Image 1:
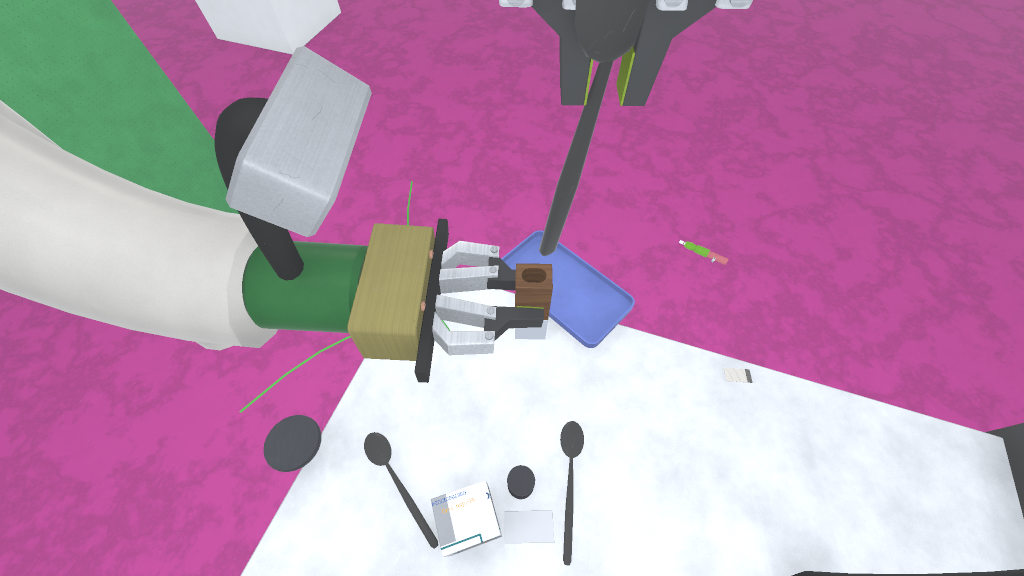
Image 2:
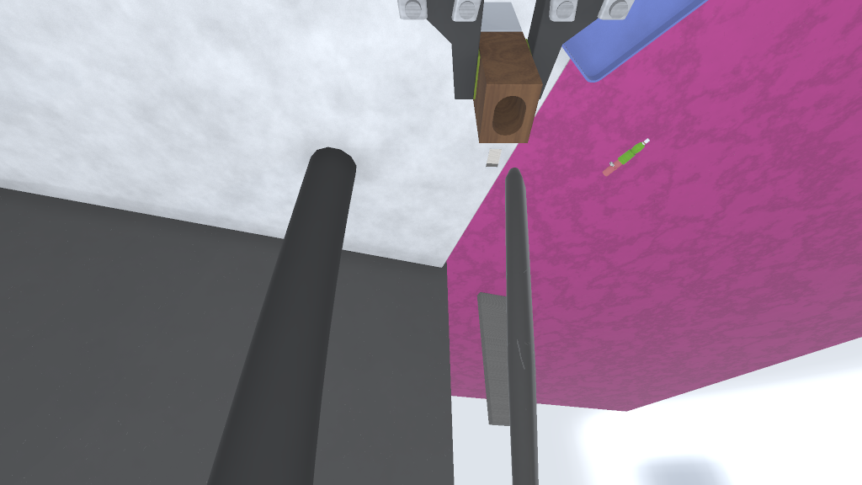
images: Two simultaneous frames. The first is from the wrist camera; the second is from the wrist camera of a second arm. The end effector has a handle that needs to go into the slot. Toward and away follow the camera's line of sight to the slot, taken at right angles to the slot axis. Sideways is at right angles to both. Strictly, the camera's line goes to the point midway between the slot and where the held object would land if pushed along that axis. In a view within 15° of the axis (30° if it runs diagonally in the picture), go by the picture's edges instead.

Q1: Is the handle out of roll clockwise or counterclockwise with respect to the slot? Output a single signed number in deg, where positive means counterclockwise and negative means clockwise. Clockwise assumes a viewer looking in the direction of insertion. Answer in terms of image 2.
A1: 23.2
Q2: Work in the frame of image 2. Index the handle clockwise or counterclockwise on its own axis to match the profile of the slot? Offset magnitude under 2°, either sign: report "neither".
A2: clockwise
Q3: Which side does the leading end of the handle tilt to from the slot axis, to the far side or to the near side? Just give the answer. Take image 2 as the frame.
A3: near side
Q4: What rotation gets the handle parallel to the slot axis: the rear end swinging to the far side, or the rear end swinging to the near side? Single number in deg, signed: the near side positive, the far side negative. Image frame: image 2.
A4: 2.9
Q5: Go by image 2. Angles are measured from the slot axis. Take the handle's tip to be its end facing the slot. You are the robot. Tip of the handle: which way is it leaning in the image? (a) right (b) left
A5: a
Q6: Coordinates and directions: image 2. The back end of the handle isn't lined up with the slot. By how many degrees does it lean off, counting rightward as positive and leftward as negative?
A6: -7.5°
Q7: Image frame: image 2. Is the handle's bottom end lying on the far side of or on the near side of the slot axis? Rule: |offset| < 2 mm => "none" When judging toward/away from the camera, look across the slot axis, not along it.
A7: far side
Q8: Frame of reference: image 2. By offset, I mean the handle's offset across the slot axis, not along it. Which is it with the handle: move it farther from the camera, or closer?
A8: Move it closer to the camera, 5 mm.
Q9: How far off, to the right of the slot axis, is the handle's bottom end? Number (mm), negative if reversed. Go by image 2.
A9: -2
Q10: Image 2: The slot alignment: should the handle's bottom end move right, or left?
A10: right
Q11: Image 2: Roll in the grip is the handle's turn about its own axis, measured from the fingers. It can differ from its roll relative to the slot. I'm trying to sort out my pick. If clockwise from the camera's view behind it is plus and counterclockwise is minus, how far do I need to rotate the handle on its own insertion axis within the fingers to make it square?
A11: 23.0°
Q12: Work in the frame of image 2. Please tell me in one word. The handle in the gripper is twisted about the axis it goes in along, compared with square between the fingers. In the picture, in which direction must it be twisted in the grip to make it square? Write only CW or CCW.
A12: CW
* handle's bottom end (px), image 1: (546, 253)
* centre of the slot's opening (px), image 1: (534, 275)
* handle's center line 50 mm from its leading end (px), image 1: (566, 187)
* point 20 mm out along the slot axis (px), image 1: (535, 252)
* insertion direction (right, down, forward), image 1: [0.00, 0.53, 0.85]
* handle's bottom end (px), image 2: (515, 174)
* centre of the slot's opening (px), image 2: (508, 116)
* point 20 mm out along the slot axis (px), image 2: (519, 158)
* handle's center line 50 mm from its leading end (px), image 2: (521, 354)
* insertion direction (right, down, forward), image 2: [0.00, -0.79, 0.62]
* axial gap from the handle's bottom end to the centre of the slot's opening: 20 mm
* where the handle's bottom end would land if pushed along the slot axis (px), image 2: (505, 131)
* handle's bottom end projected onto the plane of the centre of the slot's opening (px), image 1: (543, 275)
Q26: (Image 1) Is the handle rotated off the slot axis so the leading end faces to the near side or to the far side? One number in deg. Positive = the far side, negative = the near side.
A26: 5.5
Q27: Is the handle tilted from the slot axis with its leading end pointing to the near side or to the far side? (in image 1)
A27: far side
